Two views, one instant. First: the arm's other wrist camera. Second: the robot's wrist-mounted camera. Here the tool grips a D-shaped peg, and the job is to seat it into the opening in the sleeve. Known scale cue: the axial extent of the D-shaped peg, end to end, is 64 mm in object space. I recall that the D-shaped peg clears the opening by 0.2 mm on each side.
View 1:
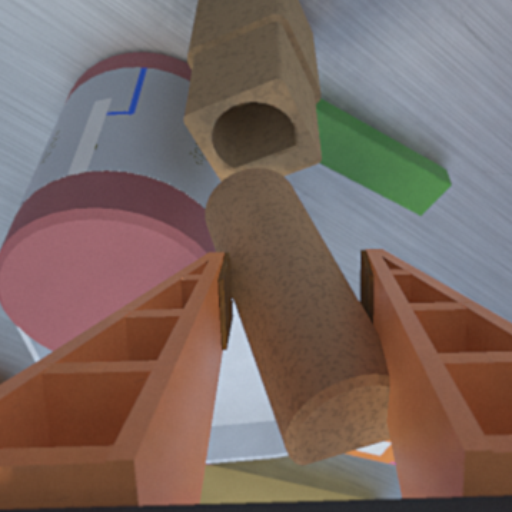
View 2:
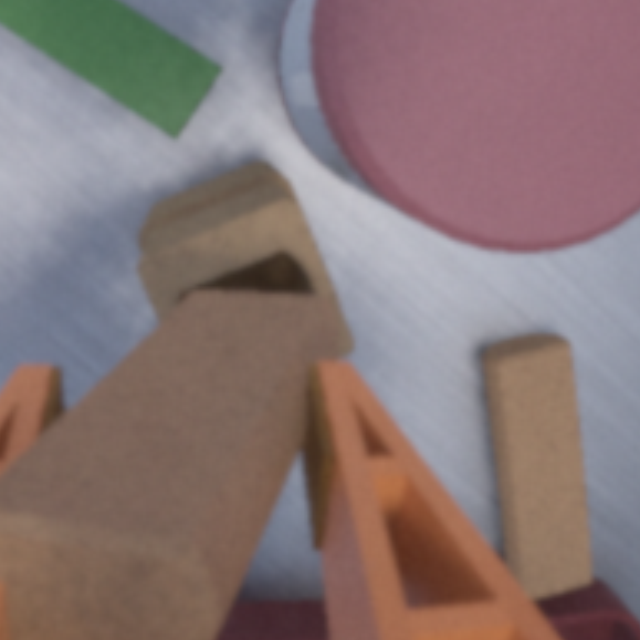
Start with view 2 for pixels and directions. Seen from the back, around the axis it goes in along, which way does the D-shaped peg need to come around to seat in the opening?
Counterclockwise

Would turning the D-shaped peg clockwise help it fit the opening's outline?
No.

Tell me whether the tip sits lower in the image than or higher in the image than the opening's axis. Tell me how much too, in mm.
higher, 1.6 mm

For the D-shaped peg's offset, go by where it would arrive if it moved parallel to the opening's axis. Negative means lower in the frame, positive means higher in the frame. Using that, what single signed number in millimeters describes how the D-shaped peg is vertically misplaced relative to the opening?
+1.6 mm

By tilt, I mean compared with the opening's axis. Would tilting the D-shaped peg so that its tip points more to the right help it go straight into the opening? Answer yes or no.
no

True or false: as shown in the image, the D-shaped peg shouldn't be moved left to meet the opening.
False

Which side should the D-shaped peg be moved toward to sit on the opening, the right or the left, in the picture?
left

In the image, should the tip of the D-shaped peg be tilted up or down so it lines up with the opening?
down

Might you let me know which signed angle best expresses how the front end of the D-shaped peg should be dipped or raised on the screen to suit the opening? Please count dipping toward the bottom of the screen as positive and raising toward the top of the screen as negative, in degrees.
+5°
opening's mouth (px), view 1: (254, 140)
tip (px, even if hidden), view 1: (250, 206)
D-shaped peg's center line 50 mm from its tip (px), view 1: (322, 363)
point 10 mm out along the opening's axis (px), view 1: (253, 163)
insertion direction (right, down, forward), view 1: [-0.04, -0.63, 0.77]
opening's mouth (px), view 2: (247, 308)
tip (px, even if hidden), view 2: (261, 334)
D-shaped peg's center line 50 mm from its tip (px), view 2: (135, 513)
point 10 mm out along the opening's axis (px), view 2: (250, 322)
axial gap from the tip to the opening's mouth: 24.5 mm
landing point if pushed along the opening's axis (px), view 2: (252, 298)
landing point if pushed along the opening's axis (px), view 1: (251, 145)

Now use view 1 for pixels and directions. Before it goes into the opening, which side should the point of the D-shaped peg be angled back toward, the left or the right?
It should be angled back toward the right.

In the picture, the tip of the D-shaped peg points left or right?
left

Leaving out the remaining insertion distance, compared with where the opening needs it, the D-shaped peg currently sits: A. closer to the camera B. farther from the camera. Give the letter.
B
